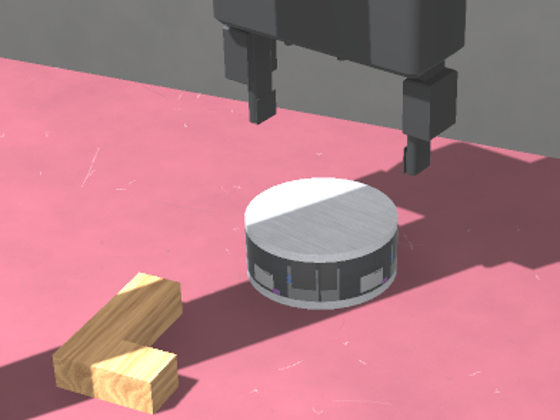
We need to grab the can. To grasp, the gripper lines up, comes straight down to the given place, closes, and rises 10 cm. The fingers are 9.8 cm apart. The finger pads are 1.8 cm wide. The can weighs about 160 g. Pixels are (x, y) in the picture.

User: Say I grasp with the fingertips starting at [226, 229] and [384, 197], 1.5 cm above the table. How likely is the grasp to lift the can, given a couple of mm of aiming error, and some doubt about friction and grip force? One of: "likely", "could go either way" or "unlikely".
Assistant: unlikely
